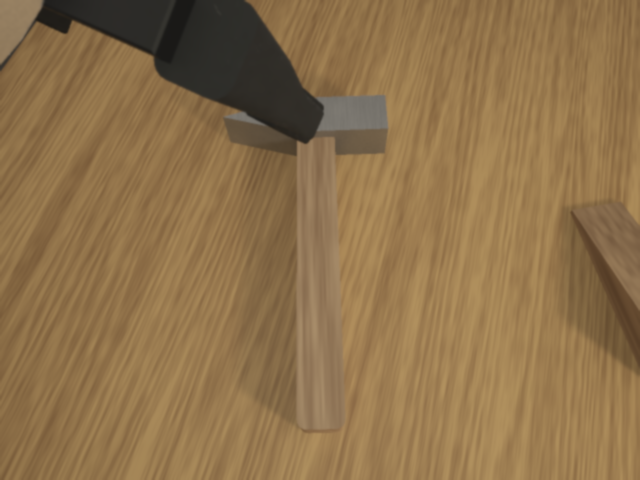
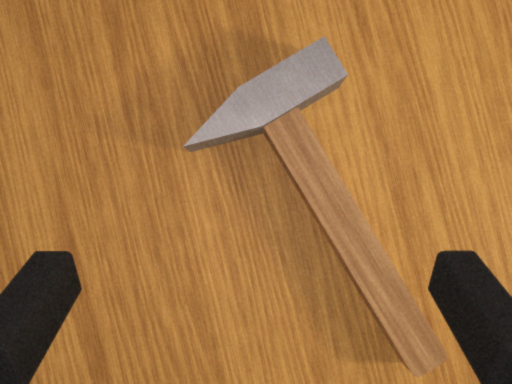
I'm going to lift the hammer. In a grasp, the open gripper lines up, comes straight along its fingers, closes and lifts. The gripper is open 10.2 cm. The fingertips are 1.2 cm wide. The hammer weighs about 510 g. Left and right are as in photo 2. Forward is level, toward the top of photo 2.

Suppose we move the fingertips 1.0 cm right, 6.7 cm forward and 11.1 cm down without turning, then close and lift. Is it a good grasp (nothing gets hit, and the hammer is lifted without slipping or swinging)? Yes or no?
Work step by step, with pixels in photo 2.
Open fingertips: (184, 120) and (361, 120)
Their height above the table: 2.9 cm
Way in: clear.
The fingers overlap it by 0.1 cm from their tips.
They meet a corner or a slope.
That's too steep for friction to hold.
Answer: No

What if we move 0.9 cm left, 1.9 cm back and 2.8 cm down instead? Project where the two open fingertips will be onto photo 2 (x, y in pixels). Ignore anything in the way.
(86, 311) and (371, 311)

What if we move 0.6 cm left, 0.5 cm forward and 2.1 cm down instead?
(88, 245) and (386, 245)
